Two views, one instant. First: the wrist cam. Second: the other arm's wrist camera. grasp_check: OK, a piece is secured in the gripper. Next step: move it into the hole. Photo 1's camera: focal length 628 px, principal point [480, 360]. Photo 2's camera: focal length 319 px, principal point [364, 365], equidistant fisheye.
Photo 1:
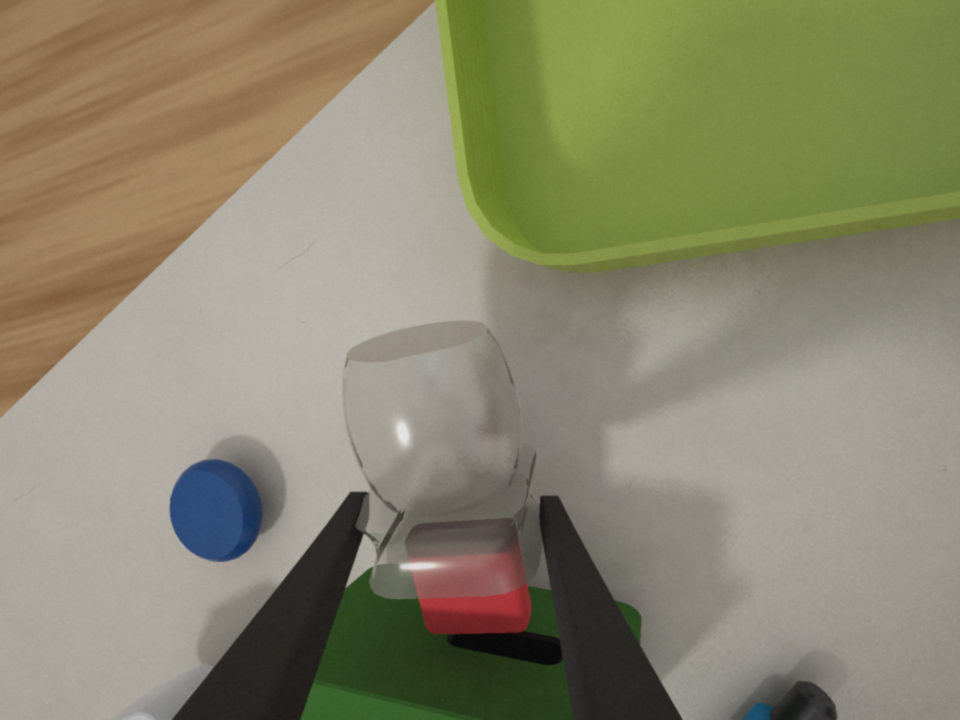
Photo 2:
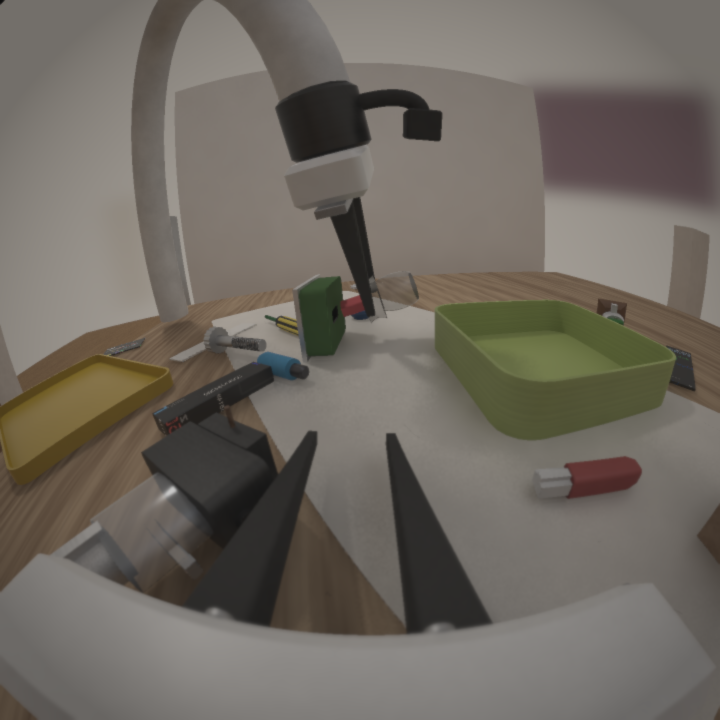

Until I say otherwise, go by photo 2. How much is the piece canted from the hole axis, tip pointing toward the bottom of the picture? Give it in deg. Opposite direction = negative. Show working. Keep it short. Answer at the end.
Tip at [342, 309]
50 mm back along its center line: [393, 292]
If it were straight, that would be at [395, 306]
The difference has a component of 14.3 px toward the top of the picture
At about 1.07 px/mm, that's 14.3 / 1.07 = 13.4 mm
Its rear end leans asin(13.4 / 50) = 16° that way, so its tip points toward the bottom of the picture
So: 16
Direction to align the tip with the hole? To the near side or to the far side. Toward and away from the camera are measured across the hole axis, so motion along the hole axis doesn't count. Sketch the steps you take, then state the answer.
Photo 2: tip at [342, 309], hole at [335, 314]
Photo 1: tip at [479, 620], hole at [506, 641]
Let g be the gap along the axis, d the offset away from photo 2's camera, and s the offset downward in photo 2
s ≈ -4.3 mm
In photo 2 it looks 6.7 mm out along the axis: 0.98 g + 0.2 d = 6.7
In photo 1 it looks -6.6 mm across the axis (right is positive): -0.88 d + 0.48 s = -6.6
Solving: g = 5.8 mm, d = 5.2 mm
So: Near side
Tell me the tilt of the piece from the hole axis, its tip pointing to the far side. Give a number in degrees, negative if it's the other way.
-5
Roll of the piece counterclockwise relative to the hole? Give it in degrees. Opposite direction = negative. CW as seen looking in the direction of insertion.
6
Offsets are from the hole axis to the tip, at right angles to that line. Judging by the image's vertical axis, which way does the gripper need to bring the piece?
Down
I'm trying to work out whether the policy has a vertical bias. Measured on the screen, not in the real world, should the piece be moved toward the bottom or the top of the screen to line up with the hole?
Bottom
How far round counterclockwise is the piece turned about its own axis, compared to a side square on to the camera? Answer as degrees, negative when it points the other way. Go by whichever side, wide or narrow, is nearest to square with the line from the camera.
18
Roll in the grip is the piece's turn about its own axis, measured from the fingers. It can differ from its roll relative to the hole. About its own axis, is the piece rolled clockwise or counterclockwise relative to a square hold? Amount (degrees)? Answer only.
11° clockwise
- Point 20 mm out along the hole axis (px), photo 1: [508, 561]
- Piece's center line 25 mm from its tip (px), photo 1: [459, 529]
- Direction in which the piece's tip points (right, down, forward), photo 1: [0.19, 0.94, 0.28]
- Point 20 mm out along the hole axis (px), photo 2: [356, 312]
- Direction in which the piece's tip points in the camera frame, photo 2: [-0.95, 0.31, 0.08]
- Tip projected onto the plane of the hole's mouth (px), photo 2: [336, 309]
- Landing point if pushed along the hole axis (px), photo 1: [478, 643]
